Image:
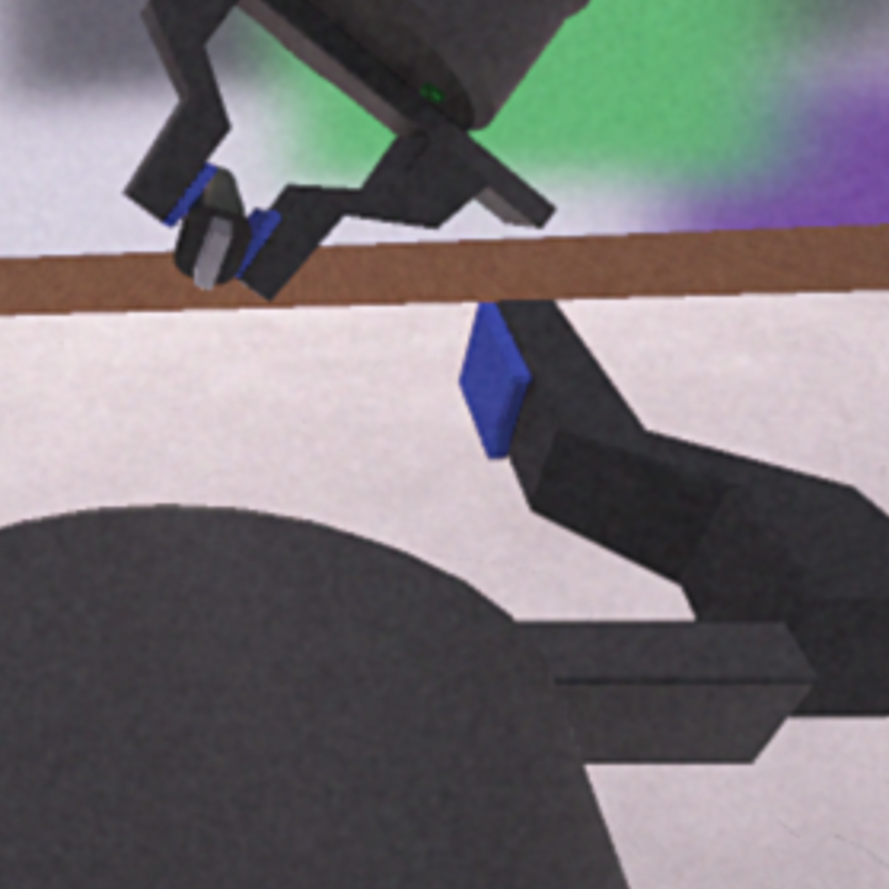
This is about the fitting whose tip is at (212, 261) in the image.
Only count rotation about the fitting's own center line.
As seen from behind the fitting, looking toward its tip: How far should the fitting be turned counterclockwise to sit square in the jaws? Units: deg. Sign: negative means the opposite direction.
+20
